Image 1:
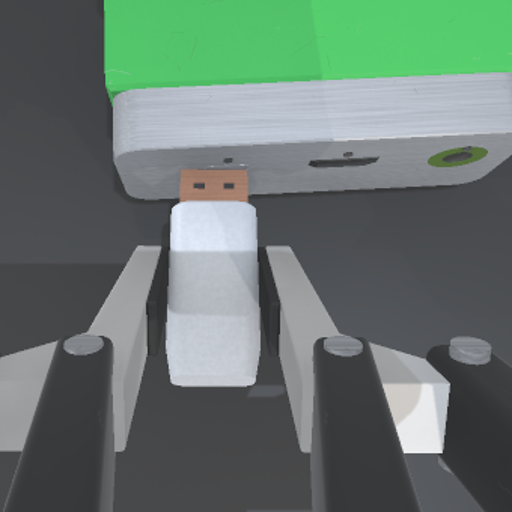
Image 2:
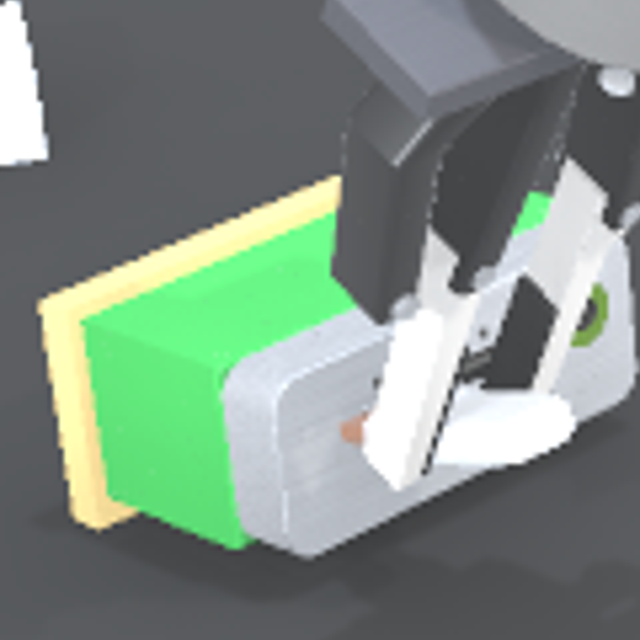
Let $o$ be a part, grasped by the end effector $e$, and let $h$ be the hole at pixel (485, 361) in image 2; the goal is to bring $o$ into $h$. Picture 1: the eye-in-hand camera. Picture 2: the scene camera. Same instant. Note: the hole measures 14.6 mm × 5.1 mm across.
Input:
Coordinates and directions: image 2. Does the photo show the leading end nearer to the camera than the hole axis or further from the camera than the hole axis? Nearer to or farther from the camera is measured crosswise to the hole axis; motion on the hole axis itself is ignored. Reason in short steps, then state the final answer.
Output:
Image 2: leading end at x=373, y=423, hole at x=485, y=361
Image 1: leading end at x=213, y=174, hole at x=342, y=162
Let g be the gap along the axis, d the offset away from image 2's camera, and s the offset downward in image 2
s ≈ 16.2 mm
In image 2 it looks -14.7 mm out along the axis: 0.73 g + 0.68 d - 0.01 s = -14.7
In image 1 it looks -27.0 mm across the axis (right is positive): 0.67 d - 0.74 s = -27.0
Solving: g = 1.0 mm, d = -22.4 mm
Answer: Nearer
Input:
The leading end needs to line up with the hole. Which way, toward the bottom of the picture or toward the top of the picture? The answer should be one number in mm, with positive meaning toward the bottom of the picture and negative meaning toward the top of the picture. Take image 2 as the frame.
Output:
-16.2
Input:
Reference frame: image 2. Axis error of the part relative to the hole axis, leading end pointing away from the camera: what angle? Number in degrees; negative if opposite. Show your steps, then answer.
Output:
If it were straight, the part would be seen about 46° from end-on
It's seen about 36° from end-on
Its tail end leans 46 - 36 = 10° nearer to the camera, so its leading end points further from the camera
Answer: 10
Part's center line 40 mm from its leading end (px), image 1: x=213, y=356
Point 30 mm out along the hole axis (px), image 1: x=357, y=302
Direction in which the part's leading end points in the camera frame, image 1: [0.01, -0.87, 0.49]
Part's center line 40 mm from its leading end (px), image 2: x=518, y=430
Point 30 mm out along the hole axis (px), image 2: x=609, y=403
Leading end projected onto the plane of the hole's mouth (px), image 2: x=369, y=421
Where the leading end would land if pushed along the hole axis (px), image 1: x=213, y=170
